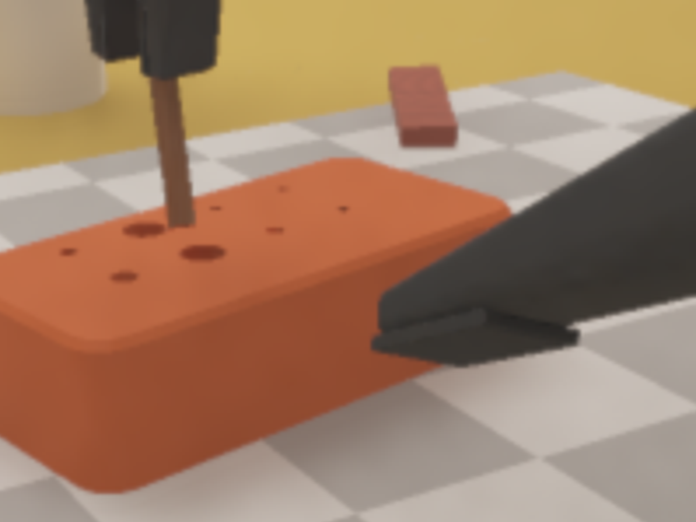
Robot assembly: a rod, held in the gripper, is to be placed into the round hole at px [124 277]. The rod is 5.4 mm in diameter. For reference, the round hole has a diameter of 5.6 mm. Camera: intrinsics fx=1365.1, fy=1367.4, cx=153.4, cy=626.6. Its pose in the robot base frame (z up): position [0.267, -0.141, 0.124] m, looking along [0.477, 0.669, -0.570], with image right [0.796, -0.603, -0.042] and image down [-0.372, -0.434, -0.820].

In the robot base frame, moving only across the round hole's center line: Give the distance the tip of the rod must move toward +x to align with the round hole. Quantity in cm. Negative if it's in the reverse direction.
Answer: -0.84
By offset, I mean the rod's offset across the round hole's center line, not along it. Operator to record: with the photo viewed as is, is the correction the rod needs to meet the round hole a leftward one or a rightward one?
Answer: Leftward
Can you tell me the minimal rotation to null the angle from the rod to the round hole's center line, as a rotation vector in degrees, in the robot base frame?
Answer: [21, -9, 0]
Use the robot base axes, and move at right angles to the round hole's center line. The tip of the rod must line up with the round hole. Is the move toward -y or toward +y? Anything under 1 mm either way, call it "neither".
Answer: +y
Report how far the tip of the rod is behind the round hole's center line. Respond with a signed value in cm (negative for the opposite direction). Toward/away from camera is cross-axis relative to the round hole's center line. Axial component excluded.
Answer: -0.13
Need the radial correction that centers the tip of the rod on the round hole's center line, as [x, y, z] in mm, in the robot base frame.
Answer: [-8.4, 7.8, 0.0]
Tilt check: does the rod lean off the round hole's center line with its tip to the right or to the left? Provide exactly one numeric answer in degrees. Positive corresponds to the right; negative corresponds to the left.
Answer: +5
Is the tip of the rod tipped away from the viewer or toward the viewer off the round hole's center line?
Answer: Toward
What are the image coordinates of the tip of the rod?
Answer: [182, 226]
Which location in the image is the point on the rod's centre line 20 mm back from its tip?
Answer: [168, 114]
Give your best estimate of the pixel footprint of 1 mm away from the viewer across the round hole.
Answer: 1.9
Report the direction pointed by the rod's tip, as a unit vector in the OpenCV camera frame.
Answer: [0.14, 0.97, 0.21]
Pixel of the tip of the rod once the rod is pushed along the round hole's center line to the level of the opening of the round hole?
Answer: [184, 276]
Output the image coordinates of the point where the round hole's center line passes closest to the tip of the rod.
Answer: [121, 227]
